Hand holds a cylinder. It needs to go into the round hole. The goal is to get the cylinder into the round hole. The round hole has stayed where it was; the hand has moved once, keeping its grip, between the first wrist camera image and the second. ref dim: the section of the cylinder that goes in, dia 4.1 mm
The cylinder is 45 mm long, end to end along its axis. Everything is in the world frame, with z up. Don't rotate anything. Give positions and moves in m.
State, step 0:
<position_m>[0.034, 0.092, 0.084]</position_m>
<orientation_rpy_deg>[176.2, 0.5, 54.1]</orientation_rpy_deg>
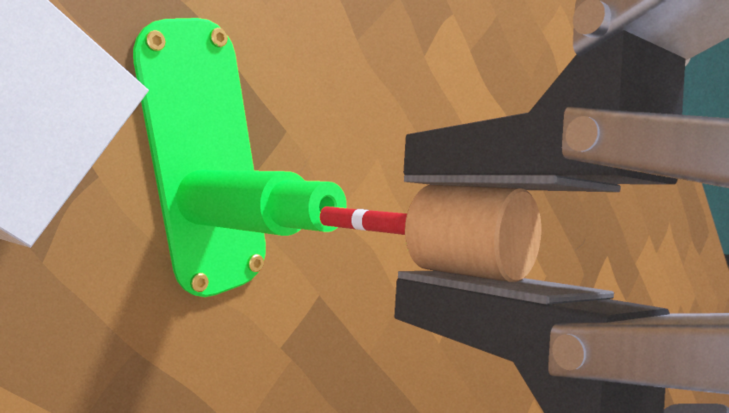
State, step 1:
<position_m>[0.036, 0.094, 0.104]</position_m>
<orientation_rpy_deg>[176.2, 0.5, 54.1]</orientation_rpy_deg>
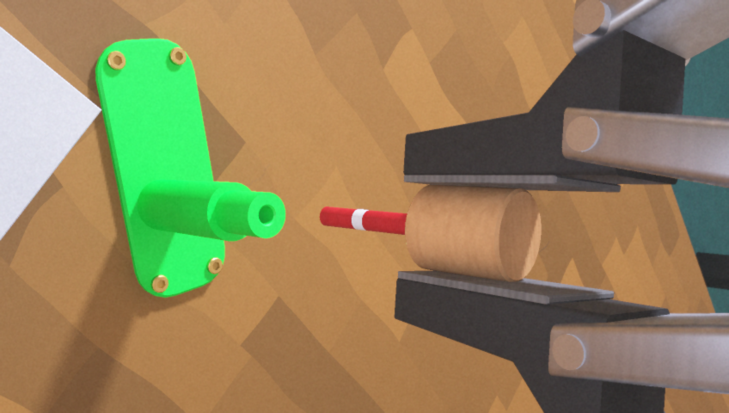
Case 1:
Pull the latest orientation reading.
[176.2, 0.5, 54.1]
